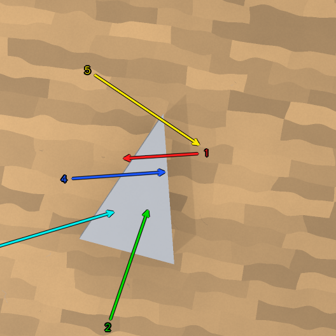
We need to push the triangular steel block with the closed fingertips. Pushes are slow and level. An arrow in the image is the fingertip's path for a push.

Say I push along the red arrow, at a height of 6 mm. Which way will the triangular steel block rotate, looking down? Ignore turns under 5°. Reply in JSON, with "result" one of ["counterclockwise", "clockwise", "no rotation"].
{"result": "counterclockwise"}
